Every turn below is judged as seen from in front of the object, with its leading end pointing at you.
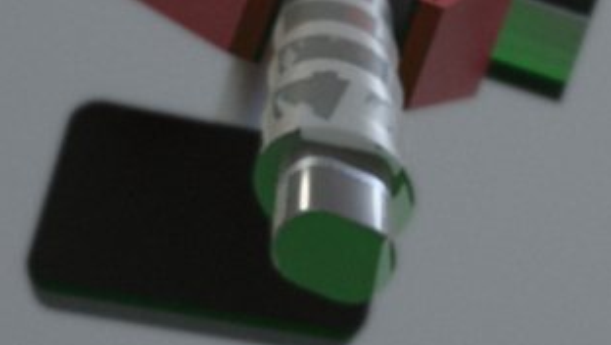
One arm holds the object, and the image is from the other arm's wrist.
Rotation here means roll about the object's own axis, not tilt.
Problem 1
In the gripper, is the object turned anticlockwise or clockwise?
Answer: Clockwise

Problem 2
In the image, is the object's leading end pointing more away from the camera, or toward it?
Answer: Toward

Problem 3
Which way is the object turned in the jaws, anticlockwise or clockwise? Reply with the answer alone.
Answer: Clockwise
